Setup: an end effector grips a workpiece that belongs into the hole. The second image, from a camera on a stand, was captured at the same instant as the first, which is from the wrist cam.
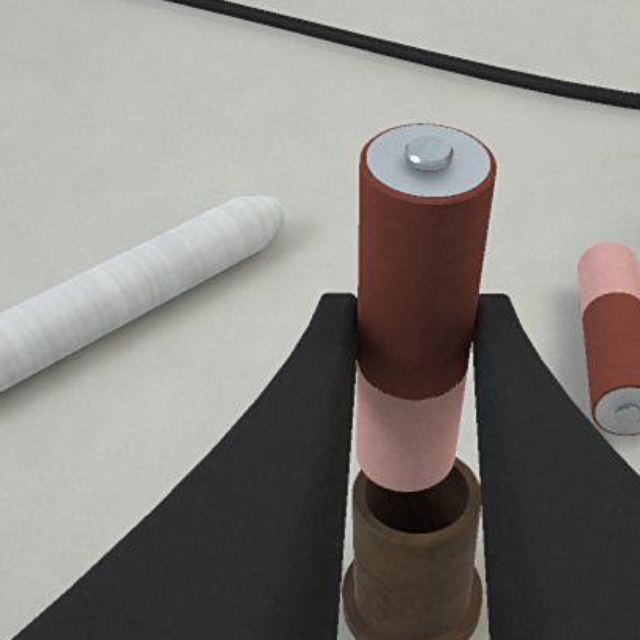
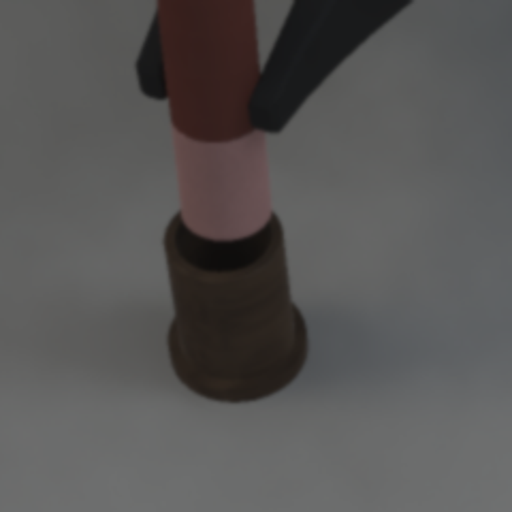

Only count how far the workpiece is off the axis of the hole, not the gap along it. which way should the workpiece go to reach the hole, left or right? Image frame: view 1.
right
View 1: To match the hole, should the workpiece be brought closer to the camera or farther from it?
Closer
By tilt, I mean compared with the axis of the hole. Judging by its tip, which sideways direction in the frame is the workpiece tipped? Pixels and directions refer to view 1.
Left
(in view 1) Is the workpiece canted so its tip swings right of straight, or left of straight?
Left
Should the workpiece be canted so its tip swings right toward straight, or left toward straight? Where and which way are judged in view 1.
Right
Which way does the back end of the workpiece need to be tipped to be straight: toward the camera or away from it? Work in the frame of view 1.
The back end needs to be tipped away from the camera.
